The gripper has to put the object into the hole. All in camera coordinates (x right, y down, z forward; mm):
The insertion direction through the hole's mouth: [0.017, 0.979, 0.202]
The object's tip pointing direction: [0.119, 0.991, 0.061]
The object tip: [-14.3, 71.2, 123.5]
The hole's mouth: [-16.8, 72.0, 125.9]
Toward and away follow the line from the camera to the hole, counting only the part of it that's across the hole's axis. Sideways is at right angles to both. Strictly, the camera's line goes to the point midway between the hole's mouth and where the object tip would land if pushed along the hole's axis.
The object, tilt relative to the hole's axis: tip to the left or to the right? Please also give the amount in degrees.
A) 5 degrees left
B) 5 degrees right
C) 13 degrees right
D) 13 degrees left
B
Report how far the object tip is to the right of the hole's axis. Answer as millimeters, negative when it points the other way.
2.1
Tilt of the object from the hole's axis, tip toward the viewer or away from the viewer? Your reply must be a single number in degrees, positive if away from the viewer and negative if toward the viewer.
-9
